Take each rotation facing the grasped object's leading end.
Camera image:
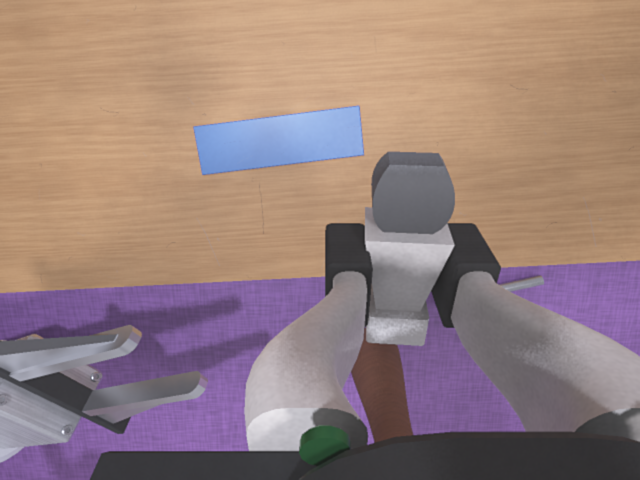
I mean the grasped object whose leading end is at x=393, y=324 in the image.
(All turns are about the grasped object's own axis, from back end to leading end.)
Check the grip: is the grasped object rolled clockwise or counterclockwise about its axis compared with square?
Counterclockwise
